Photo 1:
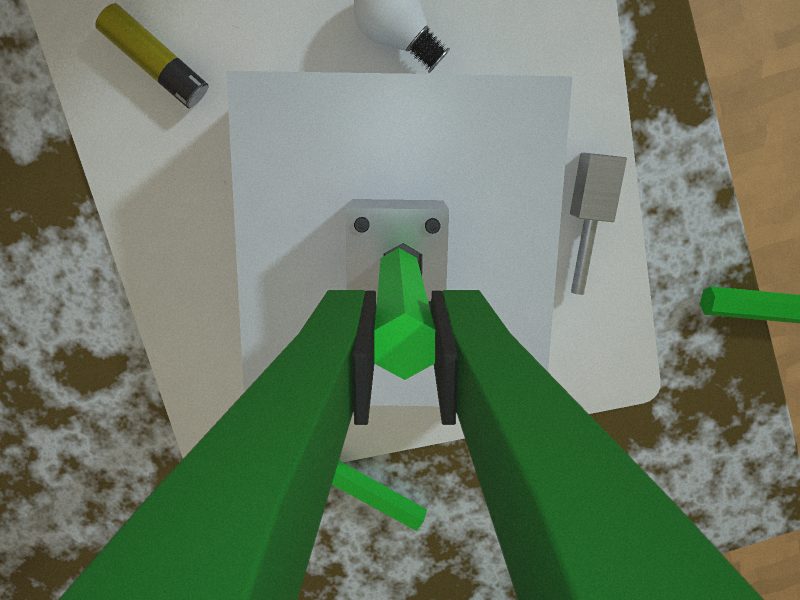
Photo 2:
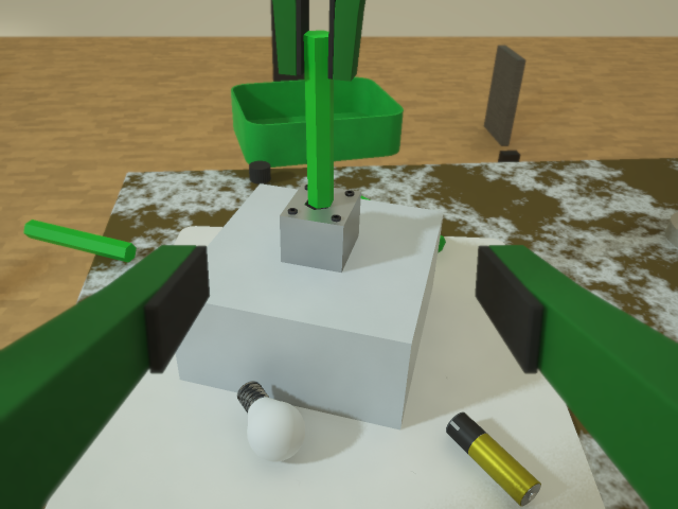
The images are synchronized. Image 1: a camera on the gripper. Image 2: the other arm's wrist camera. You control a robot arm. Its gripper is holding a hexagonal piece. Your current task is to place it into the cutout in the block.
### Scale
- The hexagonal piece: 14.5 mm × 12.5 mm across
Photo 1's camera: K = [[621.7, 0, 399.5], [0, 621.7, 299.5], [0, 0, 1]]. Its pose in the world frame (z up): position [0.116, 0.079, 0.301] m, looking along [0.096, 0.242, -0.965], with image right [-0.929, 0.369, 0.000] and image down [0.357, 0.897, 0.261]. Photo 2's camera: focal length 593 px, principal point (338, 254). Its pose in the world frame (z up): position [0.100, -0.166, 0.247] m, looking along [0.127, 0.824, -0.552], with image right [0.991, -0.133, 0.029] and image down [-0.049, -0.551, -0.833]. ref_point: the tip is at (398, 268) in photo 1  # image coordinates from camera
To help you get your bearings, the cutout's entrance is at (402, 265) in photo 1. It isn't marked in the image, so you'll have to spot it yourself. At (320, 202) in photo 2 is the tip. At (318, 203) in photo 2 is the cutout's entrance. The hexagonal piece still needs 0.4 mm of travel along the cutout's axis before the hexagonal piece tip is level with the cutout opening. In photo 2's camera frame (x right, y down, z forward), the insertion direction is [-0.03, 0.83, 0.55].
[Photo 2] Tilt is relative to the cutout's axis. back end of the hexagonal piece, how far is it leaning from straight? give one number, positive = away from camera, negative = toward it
-2°
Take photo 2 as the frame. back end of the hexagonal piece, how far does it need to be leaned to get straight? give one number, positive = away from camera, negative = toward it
+2°
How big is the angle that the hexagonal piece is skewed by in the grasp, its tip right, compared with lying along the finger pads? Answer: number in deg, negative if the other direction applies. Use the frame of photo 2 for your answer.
1
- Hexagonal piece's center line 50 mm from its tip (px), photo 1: (401, 302)
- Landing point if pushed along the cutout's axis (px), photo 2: (320, 202)
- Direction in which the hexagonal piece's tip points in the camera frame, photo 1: [-0.02, -0.23, 0.97]
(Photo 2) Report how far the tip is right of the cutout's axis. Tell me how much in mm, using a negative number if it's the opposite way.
1.6
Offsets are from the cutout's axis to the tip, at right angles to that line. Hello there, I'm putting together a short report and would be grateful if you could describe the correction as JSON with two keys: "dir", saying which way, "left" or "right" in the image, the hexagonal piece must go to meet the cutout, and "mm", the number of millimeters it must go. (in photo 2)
{"dir": "left", "mm": 1.6}
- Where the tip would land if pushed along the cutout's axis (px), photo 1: (398, 268)
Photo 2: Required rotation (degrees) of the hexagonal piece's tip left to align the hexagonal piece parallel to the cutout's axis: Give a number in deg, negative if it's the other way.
1
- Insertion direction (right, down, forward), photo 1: [0.00, -0.26, 0.97]
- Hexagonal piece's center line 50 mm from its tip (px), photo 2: (319, 115)
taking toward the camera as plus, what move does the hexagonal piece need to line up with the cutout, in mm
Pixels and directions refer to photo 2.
+0.6 mm
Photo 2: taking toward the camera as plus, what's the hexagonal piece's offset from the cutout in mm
-0.6 mm
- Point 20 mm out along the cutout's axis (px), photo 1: (402, 278)
